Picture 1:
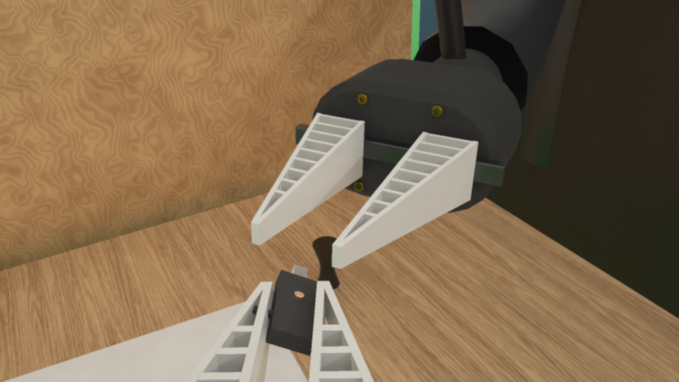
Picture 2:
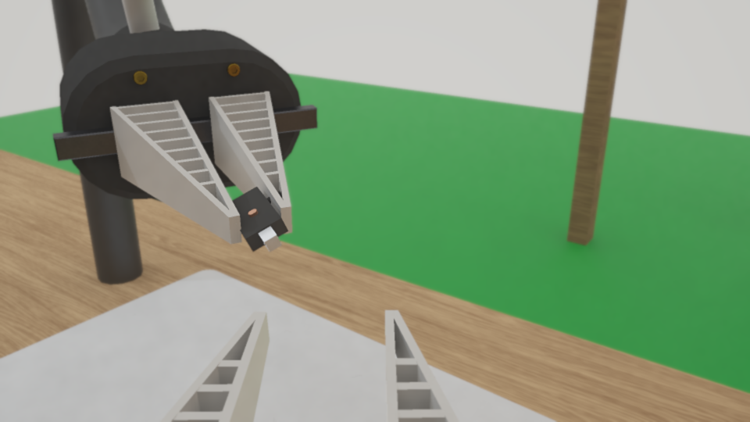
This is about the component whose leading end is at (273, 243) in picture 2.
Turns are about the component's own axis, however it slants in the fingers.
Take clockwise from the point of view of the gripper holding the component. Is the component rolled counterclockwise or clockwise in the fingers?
Clockwise
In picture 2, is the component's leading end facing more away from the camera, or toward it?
Toward
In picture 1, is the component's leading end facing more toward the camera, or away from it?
Away
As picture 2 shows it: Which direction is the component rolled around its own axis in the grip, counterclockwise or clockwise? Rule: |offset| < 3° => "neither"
Counterclockwise
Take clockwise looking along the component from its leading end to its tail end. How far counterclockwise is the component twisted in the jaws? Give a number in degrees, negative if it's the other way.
23
